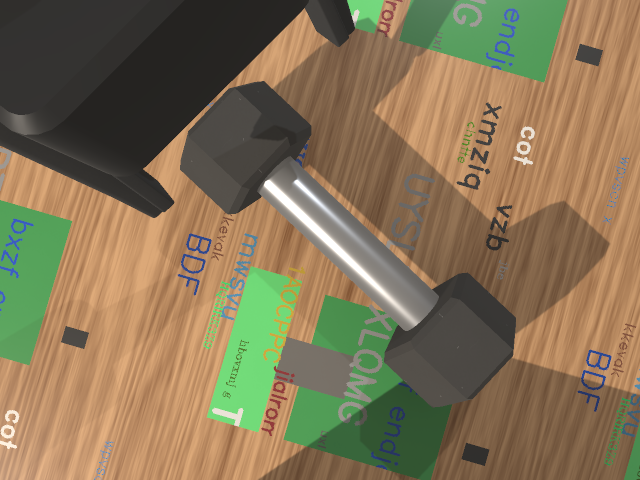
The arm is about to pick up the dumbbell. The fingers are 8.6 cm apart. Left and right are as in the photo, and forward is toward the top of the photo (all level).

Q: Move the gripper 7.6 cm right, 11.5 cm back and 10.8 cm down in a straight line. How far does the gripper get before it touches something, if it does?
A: About 13.6 cm
